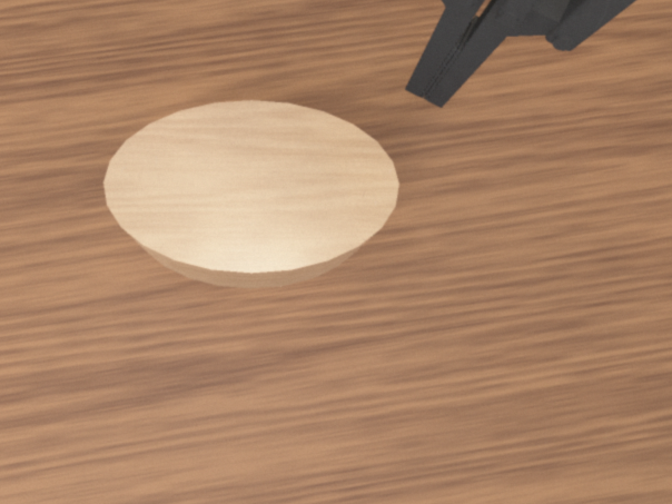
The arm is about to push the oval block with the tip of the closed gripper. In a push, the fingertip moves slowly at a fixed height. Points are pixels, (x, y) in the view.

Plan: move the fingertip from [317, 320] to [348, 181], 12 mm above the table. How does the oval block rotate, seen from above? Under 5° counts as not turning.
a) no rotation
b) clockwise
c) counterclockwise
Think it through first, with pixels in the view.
In the view, it goes mostly up.
The center of mass is at [251, 201]. Projected to the push's height, it's at [251, 207].
The push's line passes right of the center of mass.
Pushing up, right of the center of mass, turns it counterclockwise.
Answer: c
